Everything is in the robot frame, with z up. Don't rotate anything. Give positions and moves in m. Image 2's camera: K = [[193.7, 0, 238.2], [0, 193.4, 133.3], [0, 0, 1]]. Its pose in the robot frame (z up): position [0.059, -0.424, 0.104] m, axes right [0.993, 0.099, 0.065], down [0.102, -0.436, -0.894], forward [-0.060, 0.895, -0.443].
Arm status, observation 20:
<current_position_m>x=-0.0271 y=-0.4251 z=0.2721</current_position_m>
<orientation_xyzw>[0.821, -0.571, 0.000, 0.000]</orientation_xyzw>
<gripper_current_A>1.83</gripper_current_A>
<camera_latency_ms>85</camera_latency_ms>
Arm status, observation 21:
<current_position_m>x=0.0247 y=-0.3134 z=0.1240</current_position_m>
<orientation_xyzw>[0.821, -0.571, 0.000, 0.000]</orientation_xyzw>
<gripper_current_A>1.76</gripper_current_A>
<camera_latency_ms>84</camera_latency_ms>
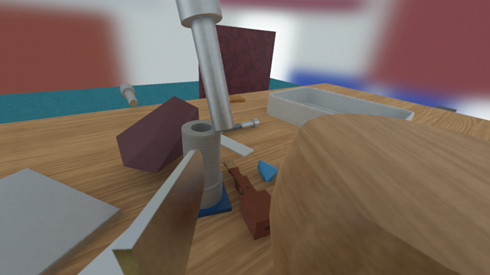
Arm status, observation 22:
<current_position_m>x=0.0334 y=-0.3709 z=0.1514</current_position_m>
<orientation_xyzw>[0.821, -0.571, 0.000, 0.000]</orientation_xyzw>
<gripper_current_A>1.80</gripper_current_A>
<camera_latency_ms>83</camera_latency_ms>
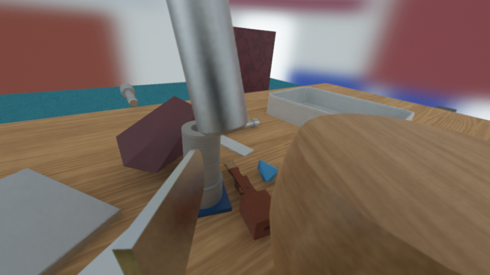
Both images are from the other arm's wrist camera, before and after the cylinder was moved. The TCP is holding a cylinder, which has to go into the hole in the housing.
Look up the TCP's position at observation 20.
x=-0.0271 y=-0.4251 z=0.2721

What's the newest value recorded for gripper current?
1.80 A
